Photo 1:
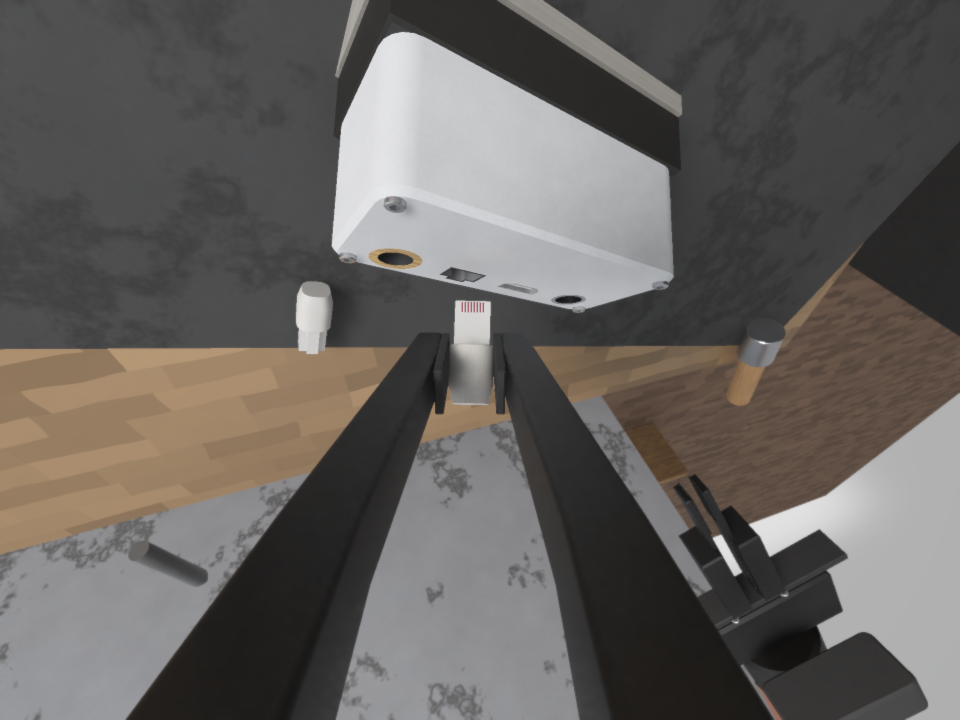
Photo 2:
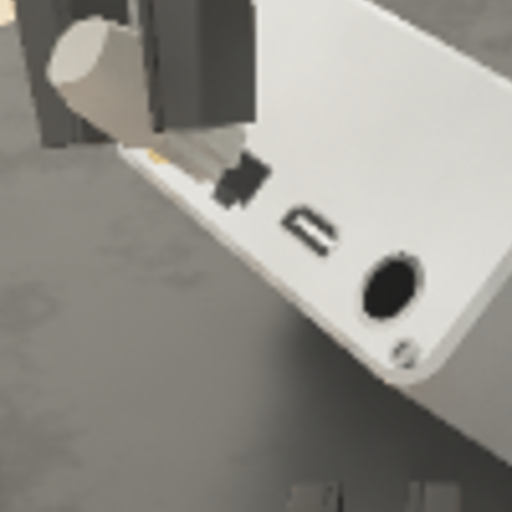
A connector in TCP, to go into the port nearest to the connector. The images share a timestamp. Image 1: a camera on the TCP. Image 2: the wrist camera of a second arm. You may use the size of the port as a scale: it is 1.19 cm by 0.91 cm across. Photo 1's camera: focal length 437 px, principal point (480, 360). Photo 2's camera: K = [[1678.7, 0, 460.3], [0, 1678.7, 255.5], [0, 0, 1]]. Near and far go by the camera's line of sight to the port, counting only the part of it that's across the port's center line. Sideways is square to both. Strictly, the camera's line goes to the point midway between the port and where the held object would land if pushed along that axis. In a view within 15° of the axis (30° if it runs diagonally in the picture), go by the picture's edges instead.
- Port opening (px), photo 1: (463, 275)
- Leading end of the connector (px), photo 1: (473, 303)
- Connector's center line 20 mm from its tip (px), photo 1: (471, 361)
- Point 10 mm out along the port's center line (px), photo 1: (462, 303)
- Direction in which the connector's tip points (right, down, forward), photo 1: [0.03, -0.99, 0.15]
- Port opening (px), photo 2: (240, 174)
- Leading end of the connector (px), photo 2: (218, 154)
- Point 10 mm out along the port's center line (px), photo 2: (203, 147)
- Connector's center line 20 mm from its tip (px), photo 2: (138, 95)
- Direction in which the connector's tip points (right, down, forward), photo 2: [0.55, 0.44, 0.71]
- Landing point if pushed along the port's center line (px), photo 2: (254, 180)
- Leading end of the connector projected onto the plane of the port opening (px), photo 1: (473, 276)

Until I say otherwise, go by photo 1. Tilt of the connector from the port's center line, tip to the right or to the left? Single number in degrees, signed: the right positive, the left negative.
0

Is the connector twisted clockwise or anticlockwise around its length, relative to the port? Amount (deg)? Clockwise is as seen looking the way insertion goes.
Anticlockwise, 32°

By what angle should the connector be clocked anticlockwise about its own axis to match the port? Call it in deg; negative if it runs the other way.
-32

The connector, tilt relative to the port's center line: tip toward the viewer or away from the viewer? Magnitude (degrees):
0°

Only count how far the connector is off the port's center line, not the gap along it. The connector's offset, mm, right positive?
4 mm

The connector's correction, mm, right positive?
-4 mm

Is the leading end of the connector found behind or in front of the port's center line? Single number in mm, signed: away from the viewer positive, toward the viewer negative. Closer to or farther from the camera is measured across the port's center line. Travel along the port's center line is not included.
1
